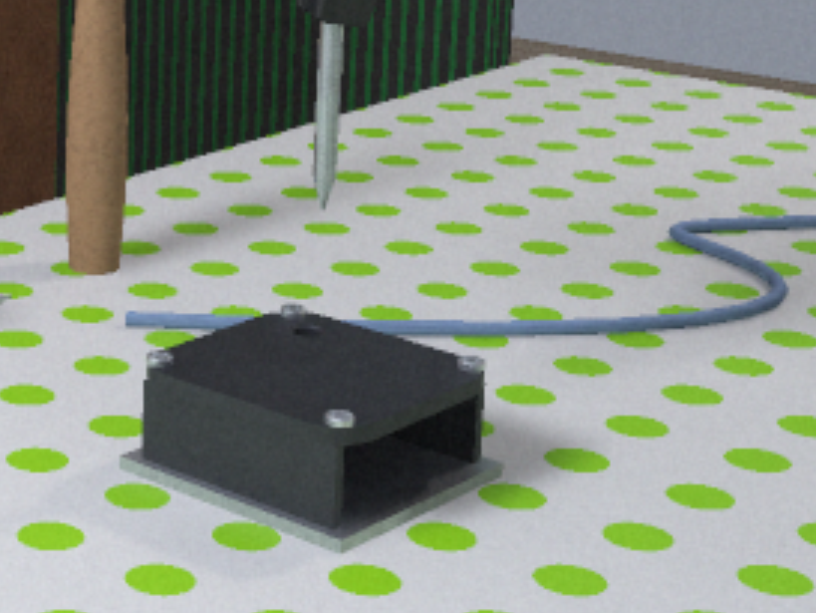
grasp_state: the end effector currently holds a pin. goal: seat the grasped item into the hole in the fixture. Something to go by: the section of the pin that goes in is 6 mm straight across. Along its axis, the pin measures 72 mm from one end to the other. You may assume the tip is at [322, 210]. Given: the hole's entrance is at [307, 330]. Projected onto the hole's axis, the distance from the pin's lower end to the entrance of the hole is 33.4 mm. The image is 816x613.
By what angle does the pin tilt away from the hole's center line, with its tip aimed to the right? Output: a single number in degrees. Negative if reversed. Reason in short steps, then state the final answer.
Tip at [322, 210]
30 mm back along its center line: [328, 93]
If it were straight, that would be at [328, 95]
The difference has a component of 0.3 px to the right
At about 4.04 px/mm, that's 0.3 / 4.04 = 0.1 mm
Its top leans asin(0.1 / 30) = 0° that way
Answer: 0
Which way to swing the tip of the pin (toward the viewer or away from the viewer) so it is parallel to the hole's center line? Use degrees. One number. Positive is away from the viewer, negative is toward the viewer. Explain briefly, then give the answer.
If it were straight, the pin would be seen about 74° from end-on
It's seen about 81° from end-on
Its top leans 81 - 74 = 7° away from the viewer, so its tip points toward the viewer
Answer: 7
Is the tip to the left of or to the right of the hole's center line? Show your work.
Tip at [322, 210], hole at [307, 330]
Gap along the axis ≈ 33.4 mm
Pushed straight in, it lands at [317, 334]
Its miss has a component of 9.6 px to the right
Scale that way ≈ 3.94 px/mm
Offset = 9.6 / 3.94 = 2.4 mm
Answer: right
